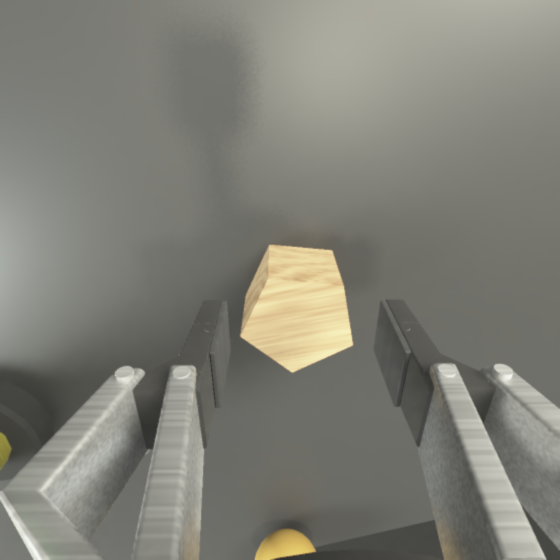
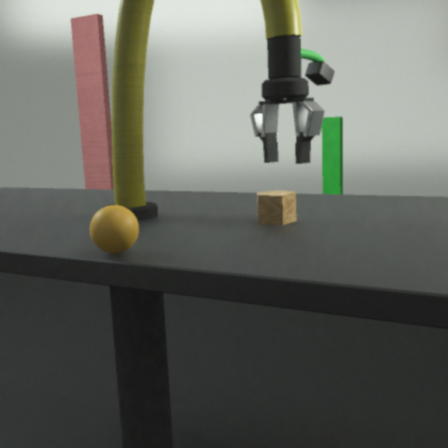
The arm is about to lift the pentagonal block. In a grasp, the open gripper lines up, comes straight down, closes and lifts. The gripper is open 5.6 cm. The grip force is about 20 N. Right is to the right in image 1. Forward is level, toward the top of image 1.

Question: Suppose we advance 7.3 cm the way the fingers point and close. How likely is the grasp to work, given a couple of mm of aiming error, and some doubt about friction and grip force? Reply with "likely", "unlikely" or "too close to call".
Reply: likely
